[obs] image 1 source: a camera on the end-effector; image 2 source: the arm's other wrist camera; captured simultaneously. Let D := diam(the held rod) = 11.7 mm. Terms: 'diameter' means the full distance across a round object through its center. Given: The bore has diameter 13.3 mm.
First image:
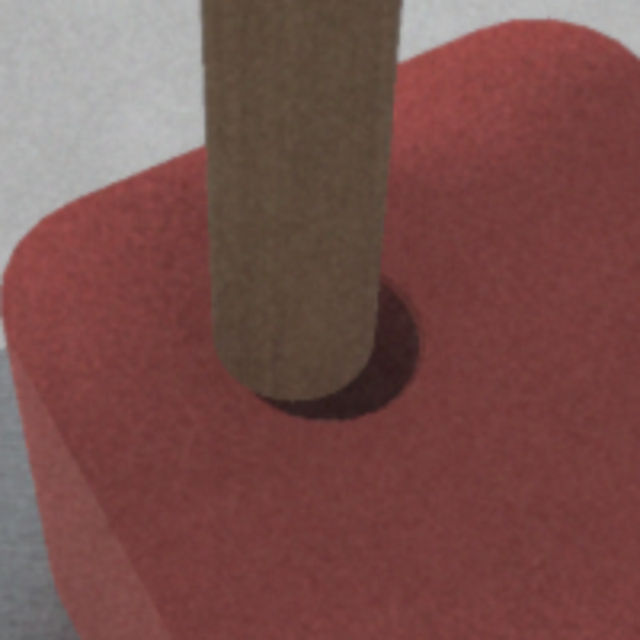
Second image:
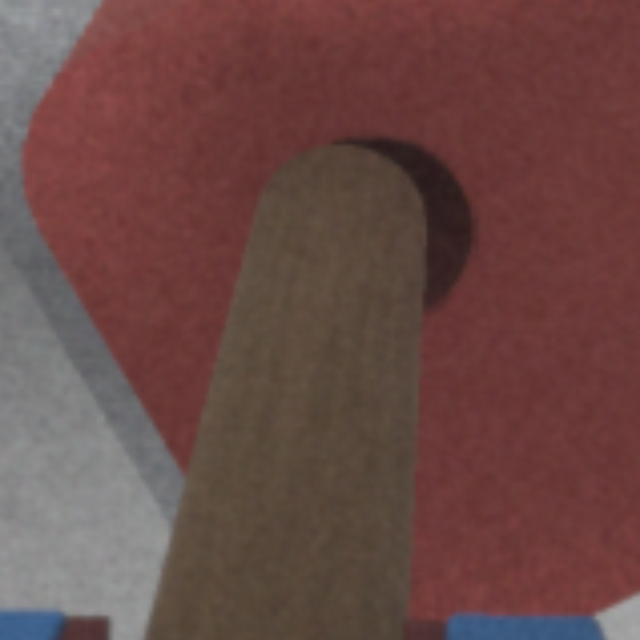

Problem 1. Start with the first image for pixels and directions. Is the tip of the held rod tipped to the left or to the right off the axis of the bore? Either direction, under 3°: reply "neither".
neither

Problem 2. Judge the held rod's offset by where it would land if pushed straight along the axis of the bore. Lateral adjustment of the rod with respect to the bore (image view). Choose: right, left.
Right

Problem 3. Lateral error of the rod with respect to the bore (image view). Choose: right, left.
Left
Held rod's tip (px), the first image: (293, 331)
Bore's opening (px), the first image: (327, 338)
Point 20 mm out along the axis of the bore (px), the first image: (335, 164)
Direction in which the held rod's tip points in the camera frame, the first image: [0.03, 0.62, 0.79]
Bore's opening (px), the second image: (375, 233)
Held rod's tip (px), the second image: (340, 226)
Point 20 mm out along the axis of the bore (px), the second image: (363, 345)
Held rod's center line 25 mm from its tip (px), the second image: (318, 371)
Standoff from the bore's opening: 0.2 mm
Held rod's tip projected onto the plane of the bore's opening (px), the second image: (340, 226)
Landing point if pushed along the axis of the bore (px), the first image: (293, 332)

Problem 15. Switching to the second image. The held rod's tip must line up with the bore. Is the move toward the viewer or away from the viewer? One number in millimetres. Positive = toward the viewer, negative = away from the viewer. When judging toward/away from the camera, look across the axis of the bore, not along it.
-0.2

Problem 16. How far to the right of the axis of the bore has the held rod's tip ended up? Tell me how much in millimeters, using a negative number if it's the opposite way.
-2.4
